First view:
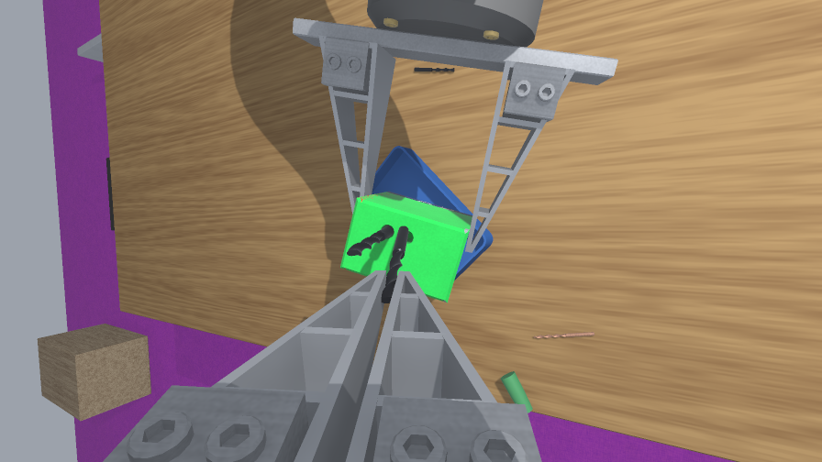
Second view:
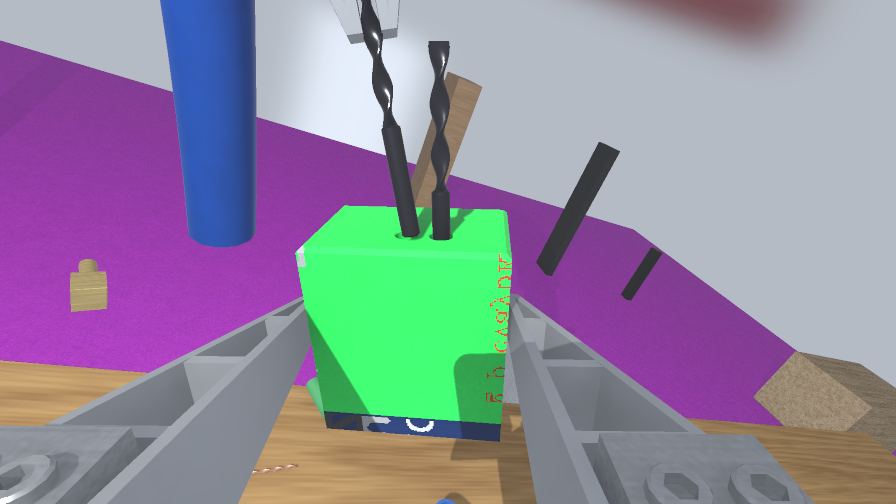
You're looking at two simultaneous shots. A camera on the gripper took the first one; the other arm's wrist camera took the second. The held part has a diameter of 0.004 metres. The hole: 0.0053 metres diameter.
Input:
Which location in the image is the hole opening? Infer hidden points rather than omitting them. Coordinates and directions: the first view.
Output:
[406, 237]

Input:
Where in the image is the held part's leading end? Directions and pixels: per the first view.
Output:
[403, 230]

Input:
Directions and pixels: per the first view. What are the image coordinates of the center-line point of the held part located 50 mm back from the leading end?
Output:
[388, 297]

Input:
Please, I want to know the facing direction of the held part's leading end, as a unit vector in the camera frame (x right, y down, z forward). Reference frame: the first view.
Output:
[0.06, -0.34, 0.94]

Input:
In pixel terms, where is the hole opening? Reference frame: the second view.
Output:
[406, 234]

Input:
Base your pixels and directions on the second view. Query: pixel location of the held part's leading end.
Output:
[411, 235]

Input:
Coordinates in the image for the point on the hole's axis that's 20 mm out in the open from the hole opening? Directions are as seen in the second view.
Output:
[402, 144]

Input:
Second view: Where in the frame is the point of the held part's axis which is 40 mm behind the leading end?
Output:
[373, 36]

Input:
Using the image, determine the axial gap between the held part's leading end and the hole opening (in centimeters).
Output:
0.09 cm

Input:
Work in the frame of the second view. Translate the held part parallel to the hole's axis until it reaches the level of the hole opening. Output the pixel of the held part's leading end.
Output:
[411, 239]

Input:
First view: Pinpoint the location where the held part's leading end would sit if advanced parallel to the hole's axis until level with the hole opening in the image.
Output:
[404, 230]

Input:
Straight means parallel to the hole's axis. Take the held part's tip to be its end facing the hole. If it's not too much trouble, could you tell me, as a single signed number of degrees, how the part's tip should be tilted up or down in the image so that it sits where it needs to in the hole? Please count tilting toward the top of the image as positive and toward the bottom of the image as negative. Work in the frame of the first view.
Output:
-11.0°

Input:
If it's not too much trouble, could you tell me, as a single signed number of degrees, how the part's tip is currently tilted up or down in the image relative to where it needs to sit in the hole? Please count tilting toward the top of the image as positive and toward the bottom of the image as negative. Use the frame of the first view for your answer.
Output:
+11.0°

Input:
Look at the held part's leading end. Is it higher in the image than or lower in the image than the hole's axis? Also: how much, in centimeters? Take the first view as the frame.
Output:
Higher, 0.30 cm

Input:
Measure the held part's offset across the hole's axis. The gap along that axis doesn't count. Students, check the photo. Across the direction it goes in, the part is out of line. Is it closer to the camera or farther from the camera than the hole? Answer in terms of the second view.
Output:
Closer

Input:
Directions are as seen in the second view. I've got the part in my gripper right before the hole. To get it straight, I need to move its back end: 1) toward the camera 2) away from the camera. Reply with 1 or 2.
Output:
1

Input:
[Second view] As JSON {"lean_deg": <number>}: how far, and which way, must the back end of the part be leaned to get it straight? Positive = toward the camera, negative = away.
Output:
{"lean_deg": 10.6}
